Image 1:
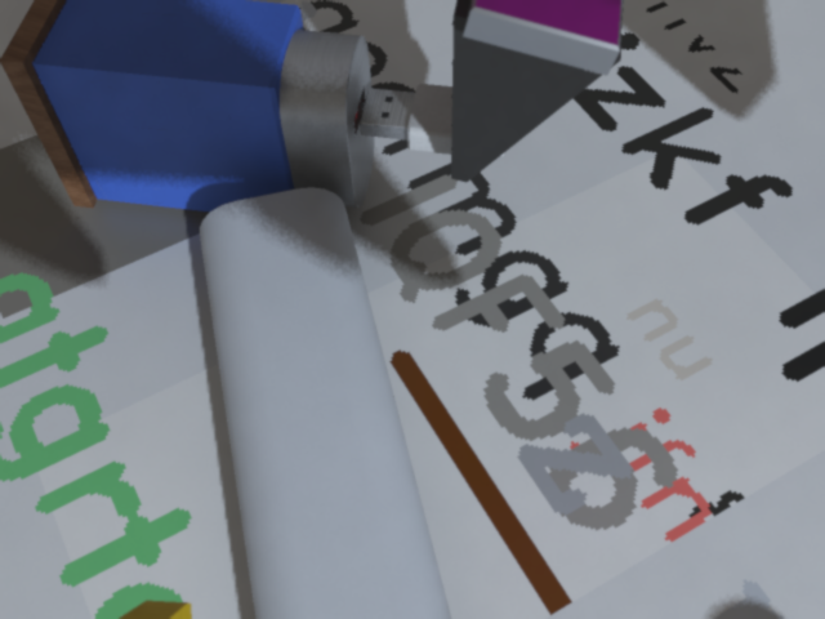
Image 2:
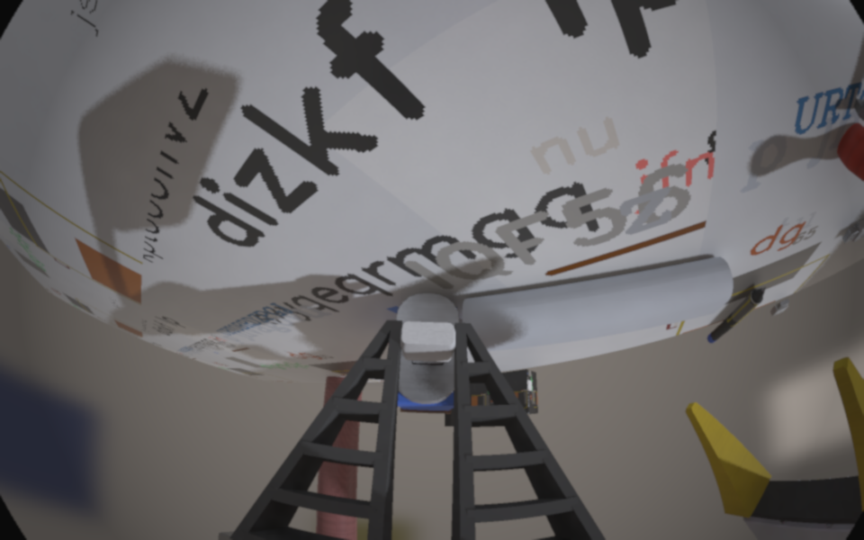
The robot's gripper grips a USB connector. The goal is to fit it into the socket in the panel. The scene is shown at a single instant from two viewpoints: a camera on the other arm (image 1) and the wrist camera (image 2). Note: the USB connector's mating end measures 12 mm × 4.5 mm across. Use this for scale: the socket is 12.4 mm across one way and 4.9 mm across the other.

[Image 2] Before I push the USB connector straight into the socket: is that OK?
Yes. It's lined up and straight, so slide it straight in.
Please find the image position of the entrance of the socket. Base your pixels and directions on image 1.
(359,111)
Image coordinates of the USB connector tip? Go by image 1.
(364,111)
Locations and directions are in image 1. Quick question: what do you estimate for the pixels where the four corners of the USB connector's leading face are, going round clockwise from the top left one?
(368,87), (369,100), (360,135), (359,122)
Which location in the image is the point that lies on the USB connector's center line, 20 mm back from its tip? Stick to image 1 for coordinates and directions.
(445,119)
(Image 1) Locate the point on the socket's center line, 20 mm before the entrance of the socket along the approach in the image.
(440,119)
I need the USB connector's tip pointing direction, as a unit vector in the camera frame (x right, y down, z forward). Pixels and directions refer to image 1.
[-0.99, -0.12, 0.10]
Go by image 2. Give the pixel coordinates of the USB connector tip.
(427,358)
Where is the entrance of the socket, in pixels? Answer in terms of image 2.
(427,358)
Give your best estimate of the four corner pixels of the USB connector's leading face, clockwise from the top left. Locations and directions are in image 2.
(413,352), (443,353), (442,363), (412,362)
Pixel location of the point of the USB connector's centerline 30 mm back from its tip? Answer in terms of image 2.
(428,338)
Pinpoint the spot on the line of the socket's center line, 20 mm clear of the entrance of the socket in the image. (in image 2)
(428,346)
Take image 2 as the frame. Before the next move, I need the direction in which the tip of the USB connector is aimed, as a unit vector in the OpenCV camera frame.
[-0.03, 0.49, 0.87]
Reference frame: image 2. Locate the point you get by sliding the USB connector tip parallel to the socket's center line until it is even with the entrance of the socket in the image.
(427,358)
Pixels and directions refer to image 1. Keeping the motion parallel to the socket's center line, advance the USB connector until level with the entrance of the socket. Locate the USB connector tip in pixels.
(359,111)
